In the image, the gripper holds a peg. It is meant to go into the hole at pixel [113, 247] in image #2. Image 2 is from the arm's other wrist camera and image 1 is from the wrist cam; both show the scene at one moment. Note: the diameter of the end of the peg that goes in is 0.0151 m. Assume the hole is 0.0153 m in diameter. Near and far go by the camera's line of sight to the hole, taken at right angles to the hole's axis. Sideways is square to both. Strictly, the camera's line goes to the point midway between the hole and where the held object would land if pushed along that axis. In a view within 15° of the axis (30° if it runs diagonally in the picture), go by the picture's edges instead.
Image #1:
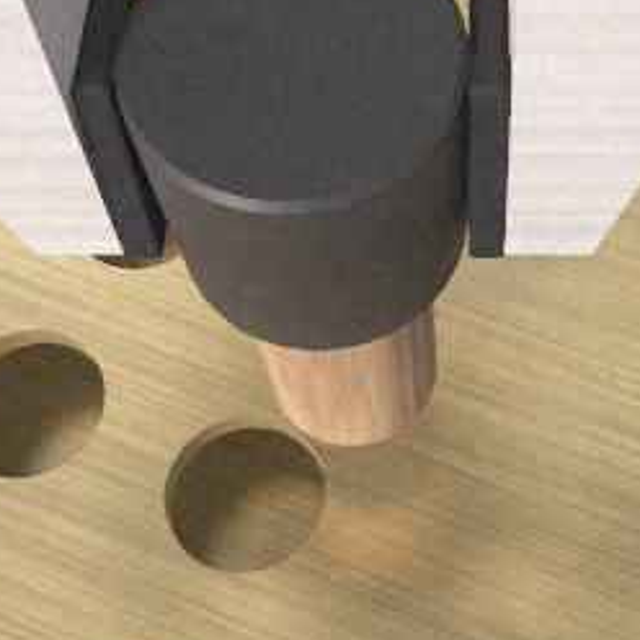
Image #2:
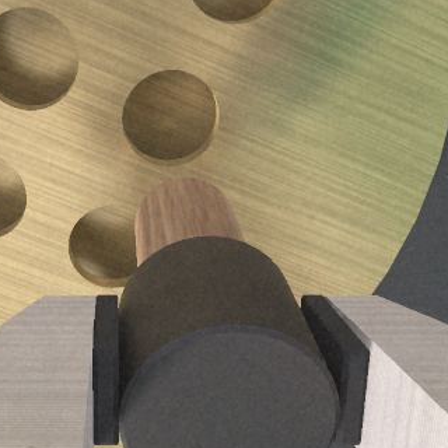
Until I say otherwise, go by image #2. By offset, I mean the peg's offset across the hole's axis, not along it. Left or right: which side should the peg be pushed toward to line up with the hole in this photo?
left

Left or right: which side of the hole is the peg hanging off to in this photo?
right

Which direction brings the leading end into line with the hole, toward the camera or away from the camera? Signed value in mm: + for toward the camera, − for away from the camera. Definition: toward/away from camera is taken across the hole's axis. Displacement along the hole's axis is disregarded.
-7

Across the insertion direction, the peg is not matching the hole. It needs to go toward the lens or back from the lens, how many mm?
Back from the lens, 7 mm.

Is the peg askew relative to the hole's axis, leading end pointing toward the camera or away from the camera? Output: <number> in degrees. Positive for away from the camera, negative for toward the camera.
0
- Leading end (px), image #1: (353, 365)
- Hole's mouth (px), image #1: (244, 492)
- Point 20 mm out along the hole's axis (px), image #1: (210, 425)
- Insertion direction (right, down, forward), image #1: [0.01, 0.43, 0.90]
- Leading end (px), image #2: (184, 224)
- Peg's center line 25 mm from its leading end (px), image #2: (201, 299)
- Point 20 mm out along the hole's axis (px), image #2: (112, 301)
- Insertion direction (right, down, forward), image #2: [0.00, -0.44, 0.90]
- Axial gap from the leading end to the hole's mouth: 11 mm
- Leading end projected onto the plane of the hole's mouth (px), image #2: (178, 200)
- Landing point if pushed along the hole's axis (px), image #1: (361, 406)
